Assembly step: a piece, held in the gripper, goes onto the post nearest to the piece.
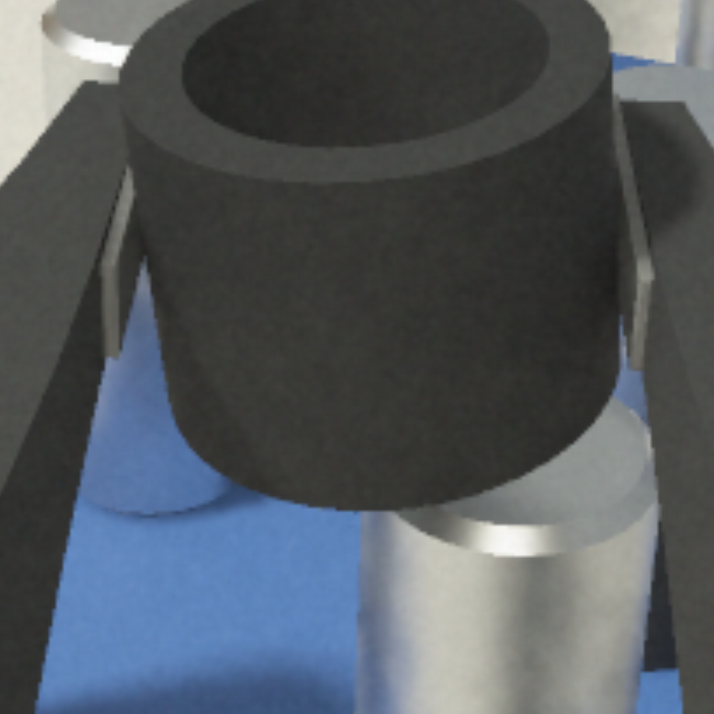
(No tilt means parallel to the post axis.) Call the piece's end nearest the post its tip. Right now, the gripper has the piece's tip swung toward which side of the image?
Right

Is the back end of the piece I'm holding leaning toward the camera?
Yes.

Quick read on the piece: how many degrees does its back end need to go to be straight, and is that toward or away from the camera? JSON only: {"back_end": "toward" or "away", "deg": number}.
{"back_end": "away", "deg": 2}

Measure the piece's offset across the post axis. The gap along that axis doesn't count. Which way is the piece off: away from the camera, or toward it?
toward
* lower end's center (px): (396, 364)
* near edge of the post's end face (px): (514, 526)
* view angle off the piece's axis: 54°
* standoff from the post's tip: 8.6 mm
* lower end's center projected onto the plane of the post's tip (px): (391, 491)
